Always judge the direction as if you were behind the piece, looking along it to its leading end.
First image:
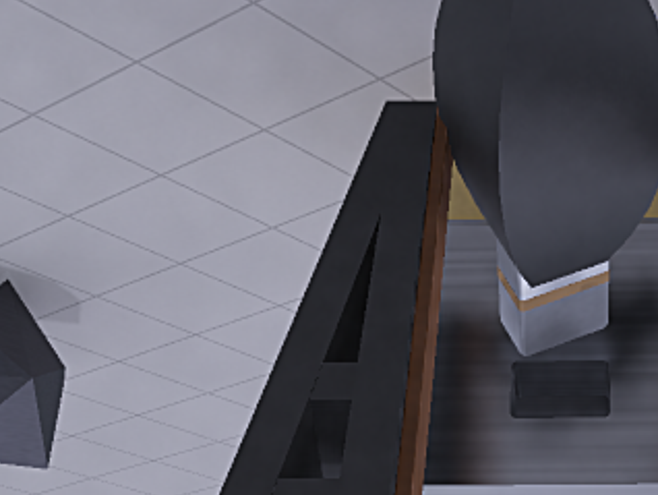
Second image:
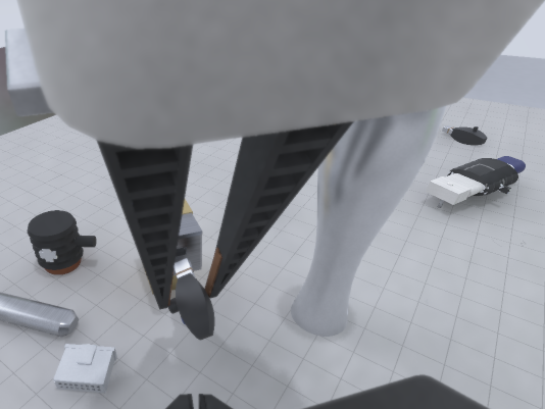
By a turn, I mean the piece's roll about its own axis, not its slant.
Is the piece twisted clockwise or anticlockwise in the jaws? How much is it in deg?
26 deg anticlockwise
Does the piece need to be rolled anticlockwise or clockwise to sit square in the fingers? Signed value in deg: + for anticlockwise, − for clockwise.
-26
